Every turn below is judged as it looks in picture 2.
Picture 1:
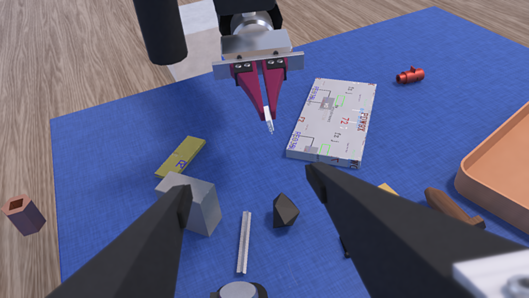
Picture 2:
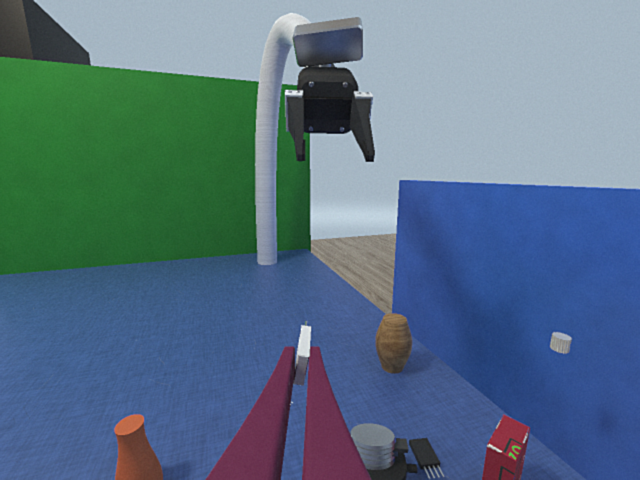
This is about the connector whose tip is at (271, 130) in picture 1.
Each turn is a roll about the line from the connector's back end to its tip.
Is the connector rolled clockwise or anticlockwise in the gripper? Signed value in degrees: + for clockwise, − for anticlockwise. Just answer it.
+10
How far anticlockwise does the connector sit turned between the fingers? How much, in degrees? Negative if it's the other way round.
-10
